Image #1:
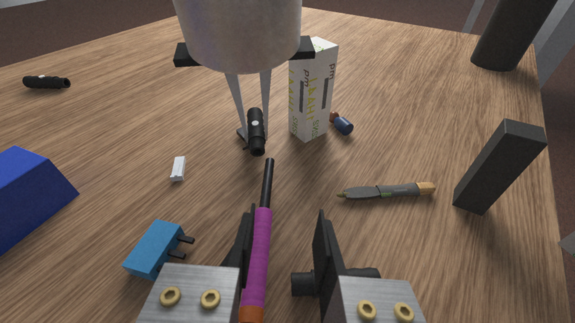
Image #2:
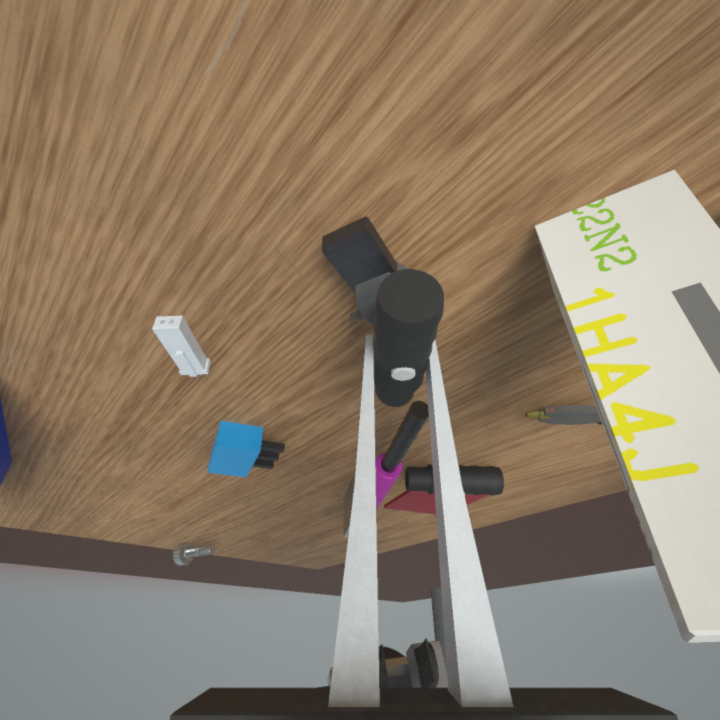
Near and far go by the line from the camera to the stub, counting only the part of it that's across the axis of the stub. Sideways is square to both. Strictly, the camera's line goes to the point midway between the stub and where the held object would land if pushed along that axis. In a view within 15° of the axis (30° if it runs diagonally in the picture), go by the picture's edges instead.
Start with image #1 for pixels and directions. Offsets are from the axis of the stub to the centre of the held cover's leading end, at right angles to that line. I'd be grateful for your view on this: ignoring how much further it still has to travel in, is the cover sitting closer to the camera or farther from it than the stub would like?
farther
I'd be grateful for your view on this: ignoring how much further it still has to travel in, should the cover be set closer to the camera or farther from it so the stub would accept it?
closer
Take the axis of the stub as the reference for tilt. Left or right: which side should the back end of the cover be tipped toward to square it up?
Right
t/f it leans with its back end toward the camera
true
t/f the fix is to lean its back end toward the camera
false
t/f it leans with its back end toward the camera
true
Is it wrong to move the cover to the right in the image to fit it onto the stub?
No
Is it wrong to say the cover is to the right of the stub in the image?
Yes
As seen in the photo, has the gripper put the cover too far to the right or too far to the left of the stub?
It has put it too far to the left.
